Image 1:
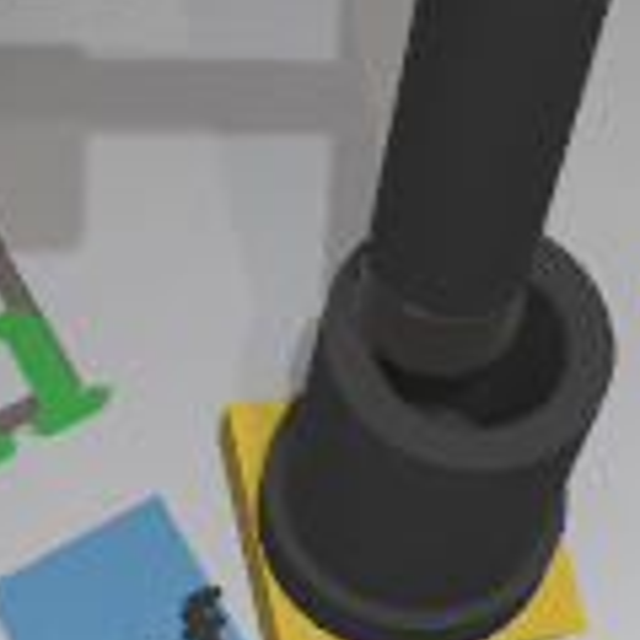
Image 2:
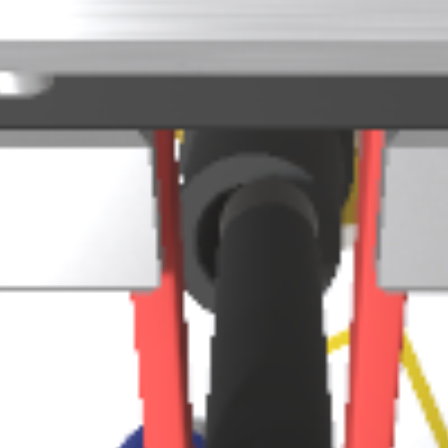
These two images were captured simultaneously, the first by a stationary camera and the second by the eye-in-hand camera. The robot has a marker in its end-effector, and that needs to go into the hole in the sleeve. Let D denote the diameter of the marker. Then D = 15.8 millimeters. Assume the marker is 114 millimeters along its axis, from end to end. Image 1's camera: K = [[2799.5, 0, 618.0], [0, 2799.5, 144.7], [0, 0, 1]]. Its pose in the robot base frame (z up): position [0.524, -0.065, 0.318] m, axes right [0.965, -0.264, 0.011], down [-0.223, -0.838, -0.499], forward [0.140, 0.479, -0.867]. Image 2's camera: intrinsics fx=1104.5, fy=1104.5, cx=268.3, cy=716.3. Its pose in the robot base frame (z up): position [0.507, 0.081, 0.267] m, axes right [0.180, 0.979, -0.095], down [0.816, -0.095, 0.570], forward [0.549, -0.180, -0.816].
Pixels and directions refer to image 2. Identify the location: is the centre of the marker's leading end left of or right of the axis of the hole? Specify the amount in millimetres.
right, 1.8 mm
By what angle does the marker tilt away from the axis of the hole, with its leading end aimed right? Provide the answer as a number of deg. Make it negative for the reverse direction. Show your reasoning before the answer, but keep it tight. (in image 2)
Leading end at (268, 226)
50 mm back along its center line: (268, 379)
If it were straight, that would be at (248, 387)
The difference has a component of 19.2 px right
At about 7.59 px/mm, that's 19.2 / 7.59 = 2.5 mm
Its rear end leans asin(2.5 / 50) = 3° that way, so its leading end points left
Answer: -3
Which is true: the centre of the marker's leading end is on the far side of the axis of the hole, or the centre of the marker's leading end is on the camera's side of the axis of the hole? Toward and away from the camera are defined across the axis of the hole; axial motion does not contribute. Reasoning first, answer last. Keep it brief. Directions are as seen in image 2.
Image 2: leading end at (268, 226), hole at (255, 245)
Image 1: leading end at (435, 311), hole at (470, 336)
Let g be the gap along the axis, d the offset away from image 2's camera, and s the offset to the right in image 2
s ≈ 1.8 mm
In image 2 it looks -3.2 mm out along the axis: 0.41 g + 0.91 d - 0.01 s = -3.2
In image 1 it looks -4.0 mm across the axis (right is positive): 0.98 d - 0.2 s = -4.0
Solving: g = 0.5 mm, d = -3.7 mm
Answer: camera's side
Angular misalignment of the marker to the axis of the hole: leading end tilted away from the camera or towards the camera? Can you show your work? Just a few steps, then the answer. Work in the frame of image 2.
If it were straight, the marker would be seen about 23° from end-on
It's seen about 22° from end-on
Its rear end leans 23 - 22 = 1° towards the camera, so its leading end points away from the camera
Answer: away
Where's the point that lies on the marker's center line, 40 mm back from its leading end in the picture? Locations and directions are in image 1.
(496, 62)
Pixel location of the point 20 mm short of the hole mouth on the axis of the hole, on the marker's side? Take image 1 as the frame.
(507, 231)
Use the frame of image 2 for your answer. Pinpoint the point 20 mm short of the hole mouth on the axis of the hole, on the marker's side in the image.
(246, 302)
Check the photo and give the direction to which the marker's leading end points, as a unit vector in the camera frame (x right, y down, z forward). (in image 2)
[0.00, -0.71, 0.70]
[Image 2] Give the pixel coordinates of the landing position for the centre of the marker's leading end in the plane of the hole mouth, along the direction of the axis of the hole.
(269, 225)
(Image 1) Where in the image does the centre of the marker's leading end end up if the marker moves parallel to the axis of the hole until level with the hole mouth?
(434, 314)
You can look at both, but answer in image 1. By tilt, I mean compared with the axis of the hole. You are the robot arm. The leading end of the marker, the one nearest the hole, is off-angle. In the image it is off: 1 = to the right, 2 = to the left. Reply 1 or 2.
1
